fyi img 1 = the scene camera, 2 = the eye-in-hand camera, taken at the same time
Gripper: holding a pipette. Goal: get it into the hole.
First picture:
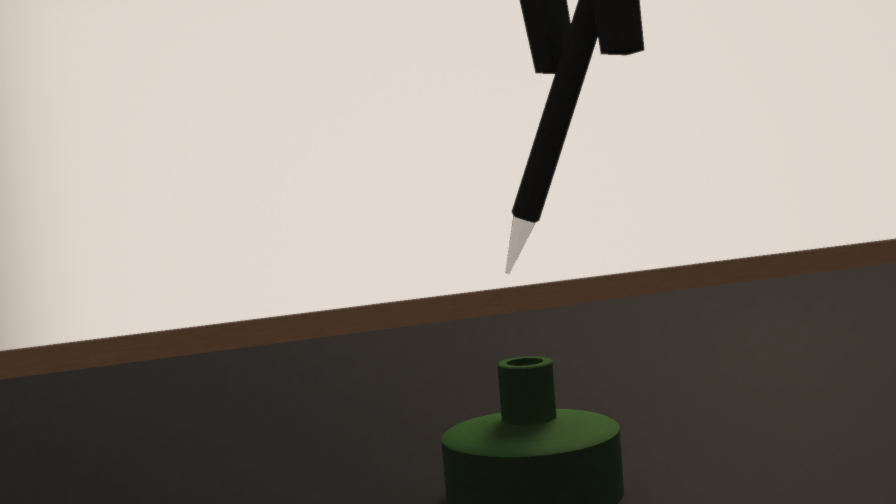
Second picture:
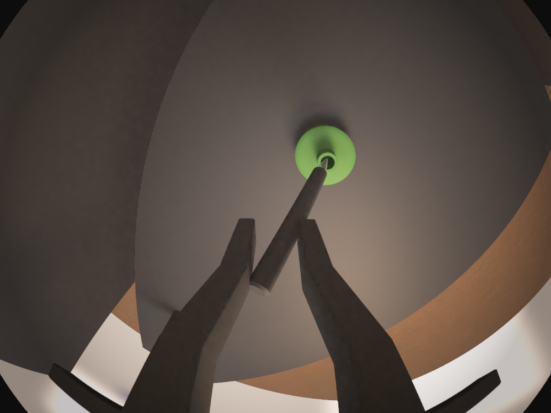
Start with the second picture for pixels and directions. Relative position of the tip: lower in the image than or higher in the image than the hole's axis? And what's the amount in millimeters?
higher, 9.9 mm
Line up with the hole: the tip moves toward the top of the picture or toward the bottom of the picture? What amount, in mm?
down, 9.9 mm
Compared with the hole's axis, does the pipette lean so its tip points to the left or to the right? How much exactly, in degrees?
right, 16°
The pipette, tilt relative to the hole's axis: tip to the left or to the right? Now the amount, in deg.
right, 16°
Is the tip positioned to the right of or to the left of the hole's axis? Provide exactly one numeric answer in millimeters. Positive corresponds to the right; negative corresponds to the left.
-4.1
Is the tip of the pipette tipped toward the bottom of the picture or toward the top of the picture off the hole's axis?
up
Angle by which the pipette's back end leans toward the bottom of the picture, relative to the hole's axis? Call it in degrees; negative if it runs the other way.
15
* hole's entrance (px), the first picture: (524, 361)
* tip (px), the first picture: (507, 273)
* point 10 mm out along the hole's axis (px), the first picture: (522, 330)
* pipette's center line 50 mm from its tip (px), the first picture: (557, 114)
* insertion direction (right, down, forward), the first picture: [0.08, 0.99, 0.11]
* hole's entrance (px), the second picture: (327, 162)
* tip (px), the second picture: (326, 159)
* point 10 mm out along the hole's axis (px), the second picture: (328, 166)
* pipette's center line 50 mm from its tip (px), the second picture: (301, 208)
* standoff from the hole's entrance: 29.6 mm
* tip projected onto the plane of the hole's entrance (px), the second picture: (323, 150)
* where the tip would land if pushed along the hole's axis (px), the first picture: (514, 369)
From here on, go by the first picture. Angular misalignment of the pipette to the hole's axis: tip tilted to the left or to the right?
left
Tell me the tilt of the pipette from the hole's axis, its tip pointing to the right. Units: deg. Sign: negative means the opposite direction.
-22
